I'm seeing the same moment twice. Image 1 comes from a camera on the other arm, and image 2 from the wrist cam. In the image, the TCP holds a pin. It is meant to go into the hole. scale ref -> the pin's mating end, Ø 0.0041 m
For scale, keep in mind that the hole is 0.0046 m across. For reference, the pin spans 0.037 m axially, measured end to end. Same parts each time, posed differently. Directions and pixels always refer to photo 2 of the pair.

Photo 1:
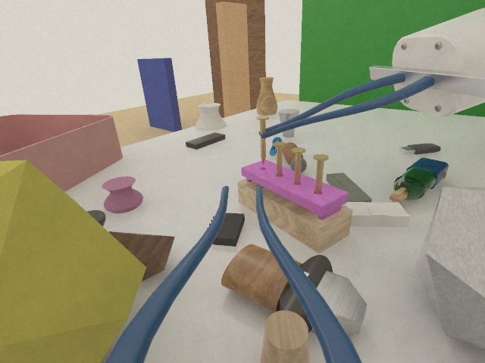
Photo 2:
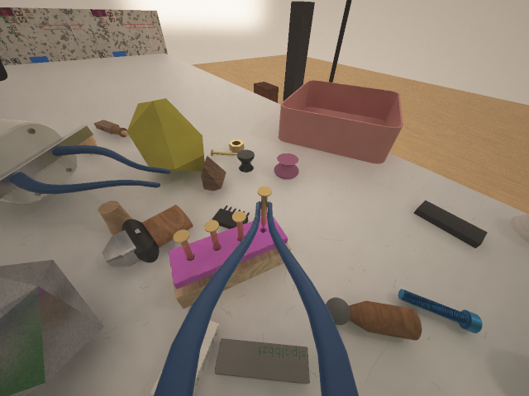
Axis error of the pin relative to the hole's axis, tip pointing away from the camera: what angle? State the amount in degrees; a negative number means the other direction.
0.0
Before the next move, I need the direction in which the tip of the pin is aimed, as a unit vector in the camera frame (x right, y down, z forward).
[-0.03, 0.72, 0.69]

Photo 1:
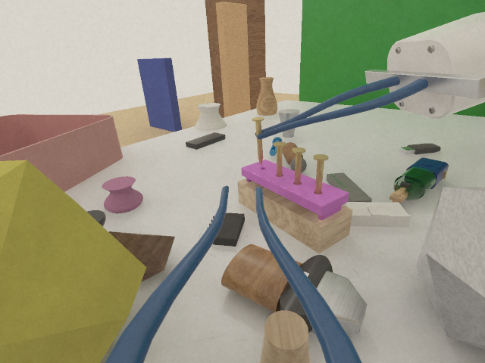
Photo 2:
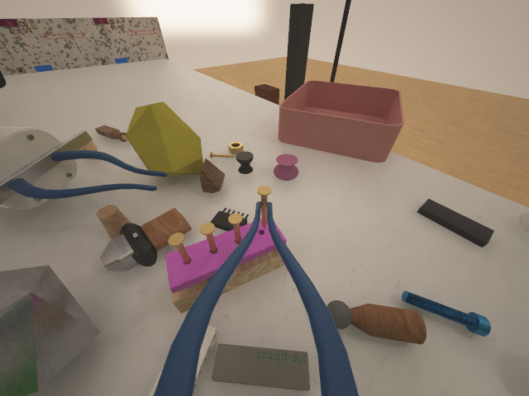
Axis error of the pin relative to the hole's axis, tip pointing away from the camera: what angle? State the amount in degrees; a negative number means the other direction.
-2.3
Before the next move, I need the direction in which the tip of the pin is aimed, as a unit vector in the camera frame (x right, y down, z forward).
[0.00, 0.76, 0.65]

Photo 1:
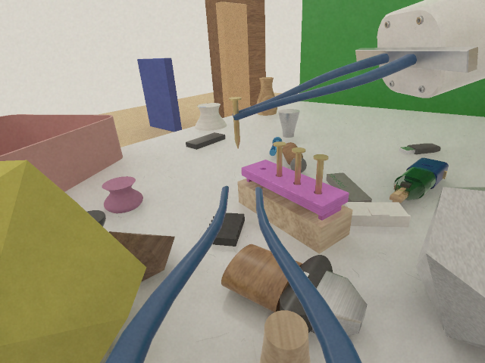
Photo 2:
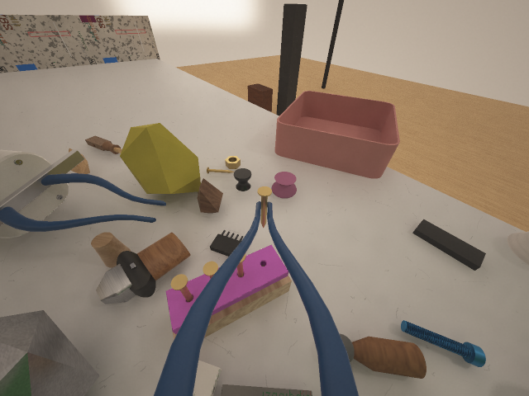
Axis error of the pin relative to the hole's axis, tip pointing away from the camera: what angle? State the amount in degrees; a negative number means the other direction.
0.0
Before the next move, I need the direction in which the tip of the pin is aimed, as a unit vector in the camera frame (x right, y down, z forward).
[-0.03, 0.72, 0.69]
